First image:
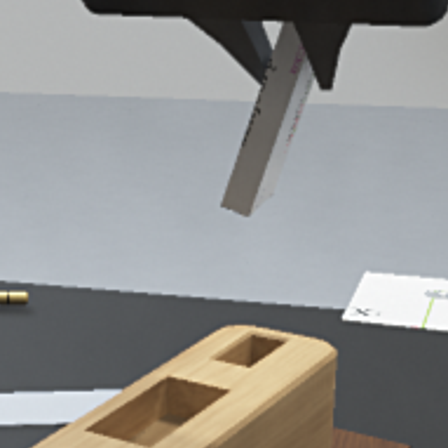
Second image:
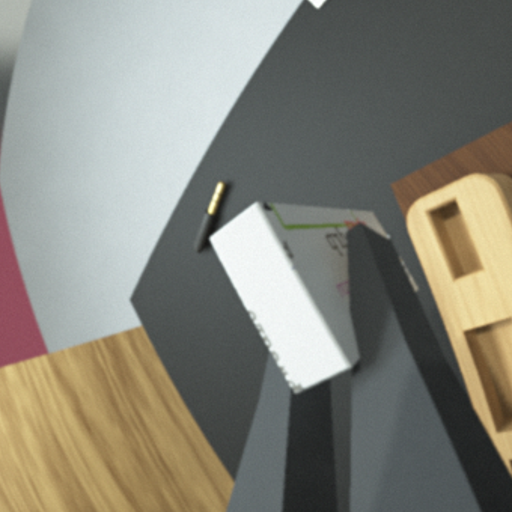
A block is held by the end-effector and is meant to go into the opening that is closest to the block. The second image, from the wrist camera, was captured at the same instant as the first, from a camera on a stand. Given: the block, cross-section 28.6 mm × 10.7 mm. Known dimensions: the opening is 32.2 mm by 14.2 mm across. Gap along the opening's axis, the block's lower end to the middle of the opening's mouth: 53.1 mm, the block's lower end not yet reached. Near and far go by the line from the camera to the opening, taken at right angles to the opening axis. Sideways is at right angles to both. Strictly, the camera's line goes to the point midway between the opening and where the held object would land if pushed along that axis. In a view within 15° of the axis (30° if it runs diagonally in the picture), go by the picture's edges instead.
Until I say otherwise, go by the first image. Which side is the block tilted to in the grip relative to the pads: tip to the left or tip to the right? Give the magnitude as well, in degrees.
left, 17°
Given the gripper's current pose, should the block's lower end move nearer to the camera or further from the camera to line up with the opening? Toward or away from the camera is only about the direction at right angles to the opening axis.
nearer
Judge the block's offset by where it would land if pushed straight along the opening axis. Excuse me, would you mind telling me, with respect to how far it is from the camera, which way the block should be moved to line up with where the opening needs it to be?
Nearer the camera
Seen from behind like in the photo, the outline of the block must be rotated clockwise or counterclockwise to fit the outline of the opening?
clockwise
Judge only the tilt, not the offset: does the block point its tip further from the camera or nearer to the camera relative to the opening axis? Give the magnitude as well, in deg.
further, 8°
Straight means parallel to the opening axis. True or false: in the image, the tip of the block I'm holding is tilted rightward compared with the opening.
False
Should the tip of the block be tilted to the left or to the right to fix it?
The tip should be tilted to the right.
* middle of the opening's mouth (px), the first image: x=250, y=348
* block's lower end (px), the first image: x=247, y=200
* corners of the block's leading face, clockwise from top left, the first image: x=221, y=206, x=246, y=183, x=271, y=194, x=247, y=217
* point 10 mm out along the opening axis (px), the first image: x=251, y=322
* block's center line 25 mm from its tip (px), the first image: x=269, y=136
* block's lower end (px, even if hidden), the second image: x=382, y=258
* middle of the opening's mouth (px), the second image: x=455, y=240
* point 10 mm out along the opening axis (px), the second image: x=447, y=244
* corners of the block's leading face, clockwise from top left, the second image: x=348, y=229, x=372, y=213, x=416, y=287, x=390, y=302
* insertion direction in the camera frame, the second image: [0.61, -0.15, 0.78]
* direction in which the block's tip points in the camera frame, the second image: [0.36, -0.05, 0.93]
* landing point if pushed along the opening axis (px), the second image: x=440, y=235
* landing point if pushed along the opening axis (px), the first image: x=241, y=341
